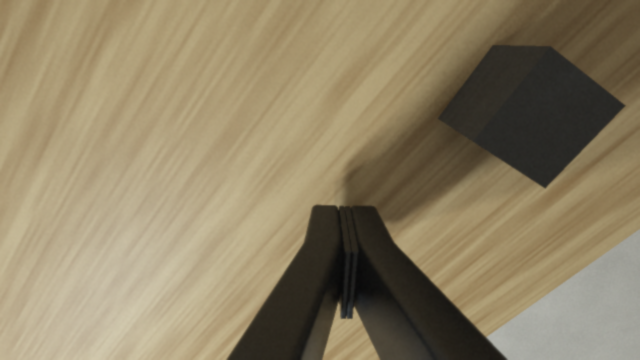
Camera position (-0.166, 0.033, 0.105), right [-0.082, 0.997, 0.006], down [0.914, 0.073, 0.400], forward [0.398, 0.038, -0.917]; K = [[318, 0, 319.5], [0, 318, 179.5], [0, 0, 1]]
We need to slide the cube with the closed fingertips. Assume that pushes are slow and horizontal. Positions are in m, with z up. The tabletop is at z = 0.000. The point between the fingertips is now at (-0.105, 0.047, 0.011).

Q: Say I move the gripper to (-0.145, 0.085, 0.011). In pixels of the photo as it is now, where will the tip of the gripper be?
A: (482, 133)

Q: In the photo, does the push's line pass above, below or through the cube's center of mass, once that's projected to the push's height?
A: Through it

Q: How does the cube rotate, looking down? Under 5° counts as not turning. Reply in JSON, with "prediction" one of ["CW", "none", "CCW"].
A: {"prediction": "none"}
